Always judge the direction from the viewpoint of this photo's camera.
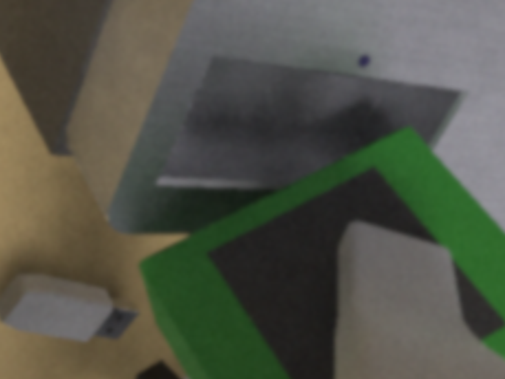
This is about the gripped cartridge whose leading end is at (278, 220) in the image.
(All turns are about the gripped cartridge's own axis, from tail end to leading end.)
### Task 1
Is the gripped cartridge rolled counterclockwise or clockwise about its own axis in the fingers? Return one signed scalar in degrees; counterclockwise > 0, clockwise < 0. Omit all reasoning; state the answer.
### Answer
+29
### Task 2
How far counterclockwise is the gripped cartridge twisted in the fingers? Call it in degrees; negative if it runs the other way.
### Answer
+29
